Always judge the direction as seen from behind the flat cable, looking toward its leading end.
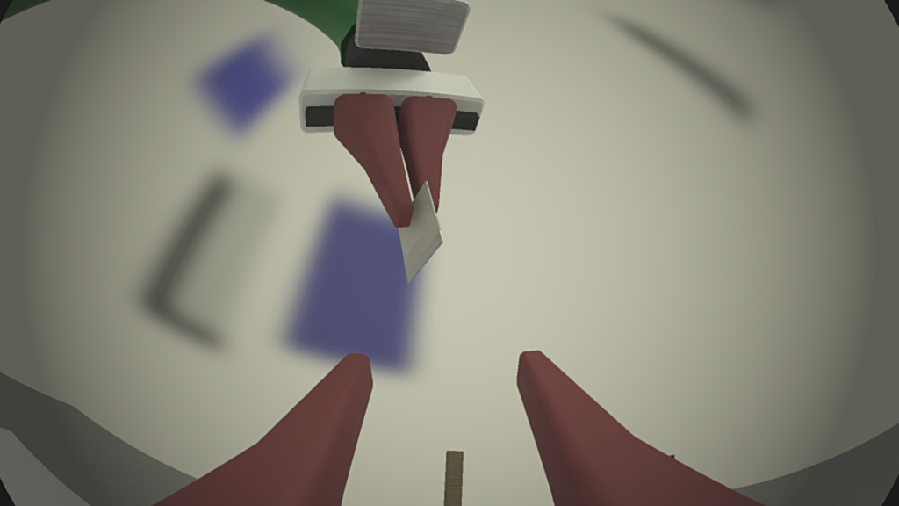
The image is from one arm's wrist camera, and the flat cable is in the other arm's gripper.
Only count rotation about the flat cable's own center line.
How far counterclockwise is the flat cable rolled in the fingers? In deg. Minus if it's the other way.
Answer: 18
